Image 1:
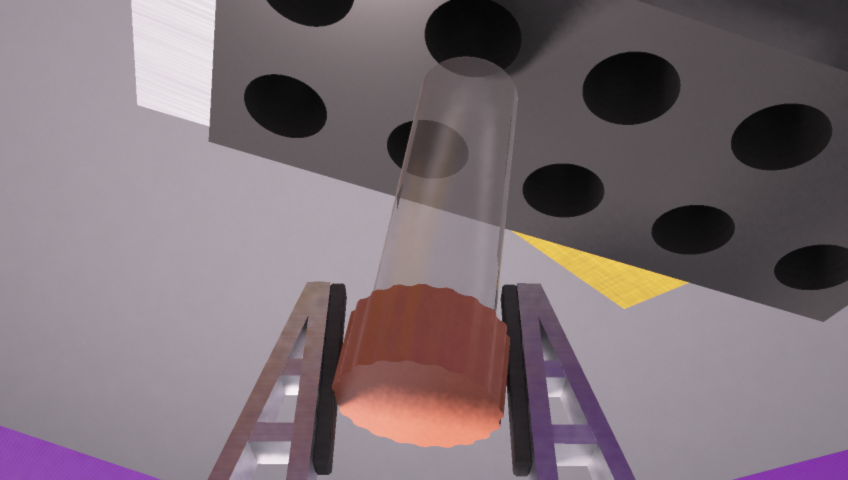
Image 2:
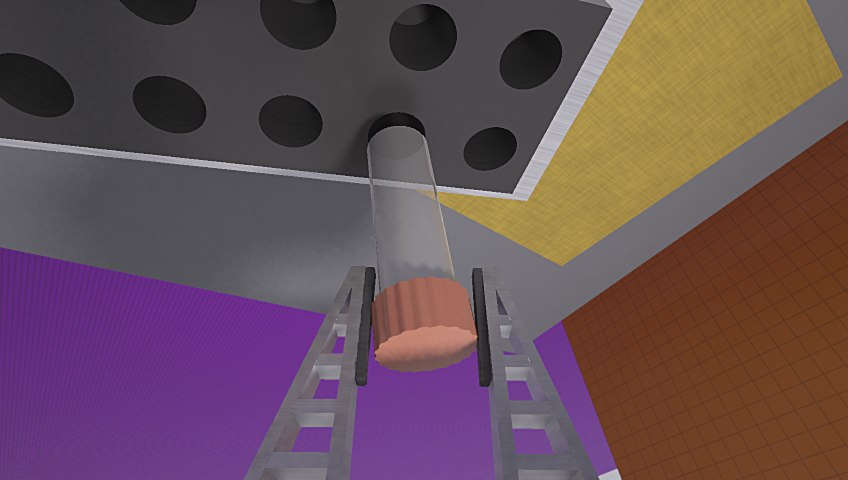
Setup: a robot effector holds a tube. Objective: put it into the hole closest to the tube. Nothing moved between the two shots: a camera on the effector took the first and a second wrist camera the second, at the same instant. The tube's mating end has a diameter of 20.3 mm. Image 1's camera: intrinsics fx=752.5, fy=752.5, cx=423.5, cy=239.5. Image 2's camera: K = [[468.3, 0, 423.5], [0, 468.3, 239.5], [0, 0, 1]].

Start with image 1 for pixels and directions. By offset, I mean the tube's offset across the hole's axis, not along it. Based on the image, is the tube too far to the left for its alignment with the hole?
No
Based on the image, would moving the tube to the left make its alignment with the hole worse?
No
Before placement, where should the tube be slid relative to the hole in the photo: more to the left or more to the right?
It should be slid more to the left.
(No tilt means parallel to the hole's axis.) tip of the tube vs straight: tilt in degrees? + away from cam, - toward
+3.1°
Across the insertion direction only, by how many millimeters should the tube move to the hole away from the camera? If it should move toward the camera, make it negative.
-4.6 mm
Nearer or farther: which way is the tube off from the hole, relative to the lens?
Farther
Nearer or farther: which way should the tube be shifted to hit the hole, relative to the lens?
Nearer
